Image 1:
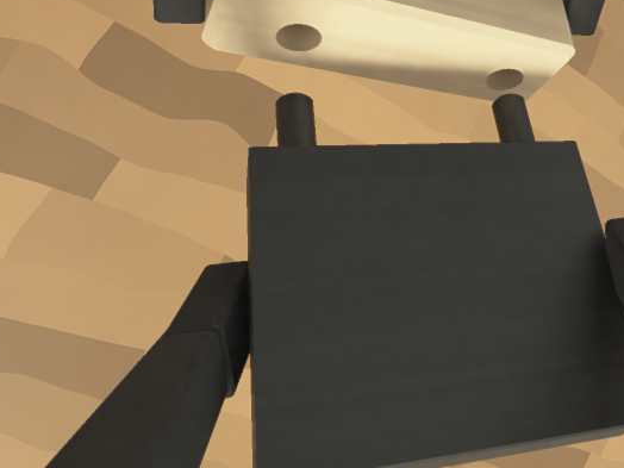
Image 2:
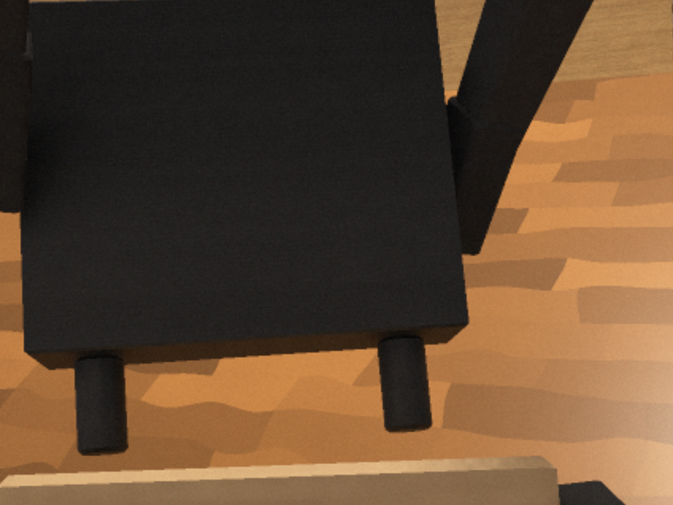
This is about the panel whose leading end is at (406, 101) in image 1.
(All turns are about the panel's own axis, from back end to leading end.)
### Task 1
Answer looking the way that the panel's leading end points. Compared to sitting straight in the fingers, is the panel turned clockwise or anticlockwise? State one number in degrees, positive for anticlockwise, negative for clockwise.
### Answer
-16.1
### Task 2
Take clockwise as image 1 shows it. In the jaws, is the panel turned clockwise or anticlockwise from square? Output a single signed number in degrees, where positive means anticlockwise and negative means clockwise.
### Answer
-16.1
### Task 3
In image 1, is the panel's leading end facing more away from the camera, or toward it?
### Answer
Away
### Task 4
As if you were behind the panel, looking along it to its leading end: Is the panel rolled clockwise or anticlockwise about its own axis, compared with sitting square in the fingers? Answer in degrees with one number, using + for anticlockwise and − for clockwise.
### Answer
-16.1
